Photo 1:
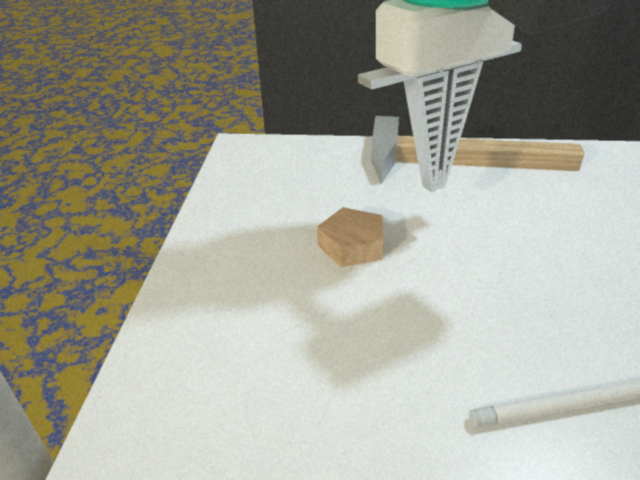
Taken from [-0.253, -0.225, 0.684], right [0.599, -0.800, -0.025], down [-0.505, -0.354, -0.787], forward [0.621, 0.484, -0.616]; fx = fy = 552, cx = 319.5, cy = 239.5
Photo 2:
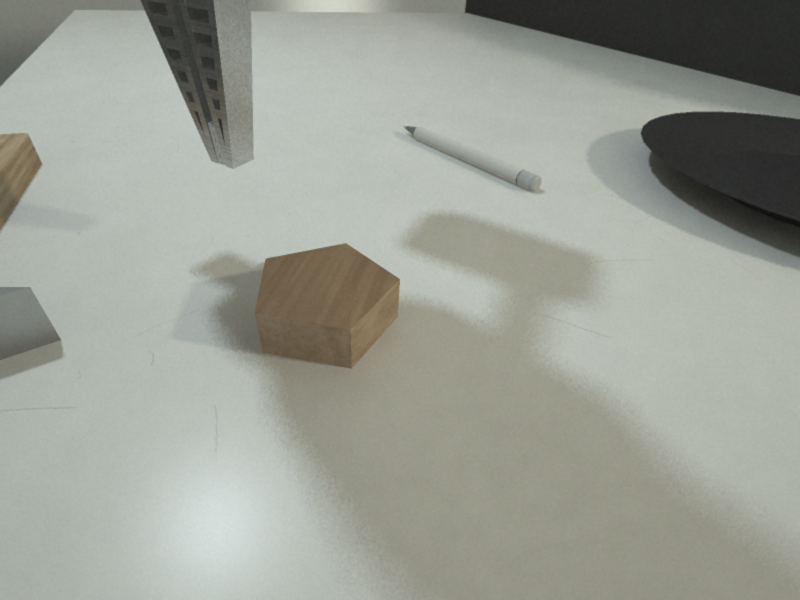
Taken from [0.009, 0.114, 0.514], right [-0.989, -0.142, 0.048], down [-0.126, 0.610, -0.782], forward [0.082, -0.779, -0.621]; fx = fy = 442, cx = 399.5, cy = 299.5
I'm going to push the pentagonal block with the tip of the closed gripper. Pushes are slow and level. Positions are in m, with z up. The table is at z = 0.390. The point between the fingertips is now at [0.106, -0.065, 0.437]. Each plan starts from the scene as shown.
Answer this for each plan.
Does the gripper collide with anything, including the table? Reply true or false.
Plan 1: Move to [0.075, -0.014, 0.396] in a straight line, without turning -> true
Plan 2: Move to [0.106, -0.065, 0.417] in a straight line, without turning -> false
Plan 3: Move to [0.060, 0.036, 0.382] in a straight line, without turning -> true
